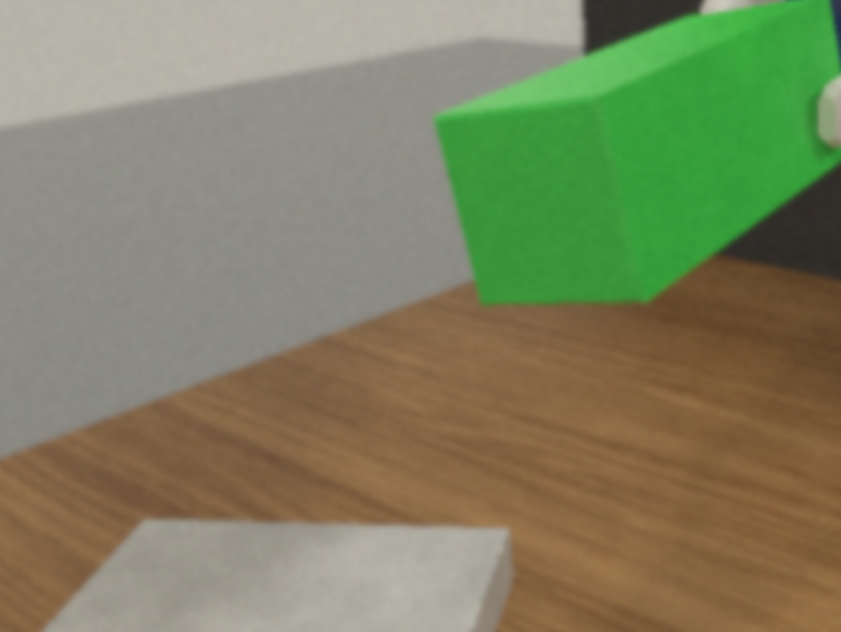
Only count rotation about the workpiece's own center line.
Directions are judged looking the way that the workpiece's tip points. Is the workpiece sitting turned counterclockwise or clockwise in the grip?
clockwise
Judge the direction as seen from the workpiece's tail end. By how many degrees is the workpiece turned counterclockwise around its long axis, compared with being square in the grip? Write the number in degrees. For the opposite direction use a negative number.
-10
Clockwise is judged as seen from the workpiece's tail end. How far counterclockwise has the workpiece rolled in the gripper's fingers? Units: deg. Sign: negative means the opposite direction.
-10
